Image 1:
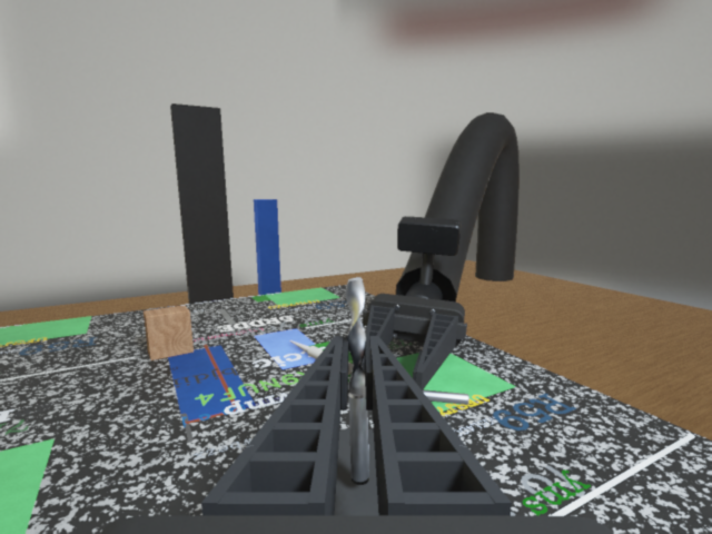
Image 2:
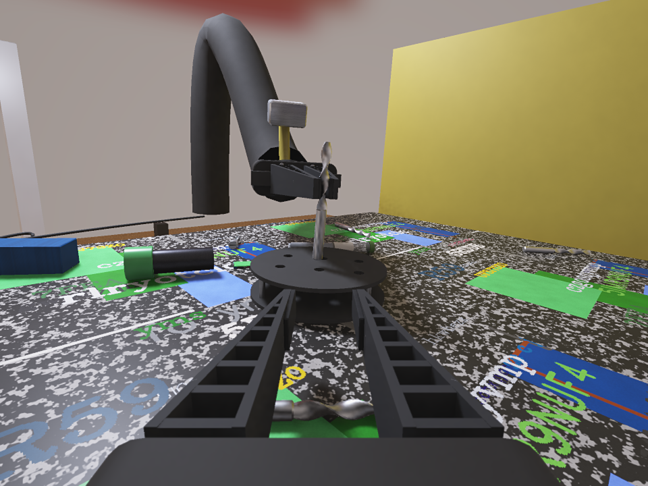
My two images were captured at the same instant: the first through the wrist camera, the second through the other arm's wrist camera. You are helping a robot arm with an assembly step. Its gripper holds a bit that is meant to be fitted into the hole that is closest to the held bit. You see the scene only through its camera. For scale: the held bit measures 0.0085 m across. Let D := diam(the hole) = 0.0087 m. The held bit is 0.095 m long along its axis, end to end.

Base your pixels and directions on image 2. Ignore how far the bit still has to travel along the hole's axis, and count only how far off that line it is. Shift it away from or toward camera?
Toward
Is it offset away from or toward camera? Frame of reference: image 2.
Away
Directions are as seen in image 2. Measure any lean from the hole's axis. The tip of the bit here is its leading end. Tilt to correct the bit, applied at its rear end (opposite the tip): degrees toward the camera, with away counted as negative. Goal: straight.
-2°
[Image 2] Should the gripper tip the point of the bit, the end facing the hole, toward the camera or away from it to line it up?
Toward the camera
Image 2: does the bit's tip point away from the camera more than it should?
yes
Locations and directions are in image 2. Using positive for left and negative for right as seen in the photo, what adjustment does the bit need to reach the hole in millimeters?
-2 mm
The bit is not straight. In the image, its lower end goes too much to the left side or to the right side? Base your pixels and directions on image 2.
left
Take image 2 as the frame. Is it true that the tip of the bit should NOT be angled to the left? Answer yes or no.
yes
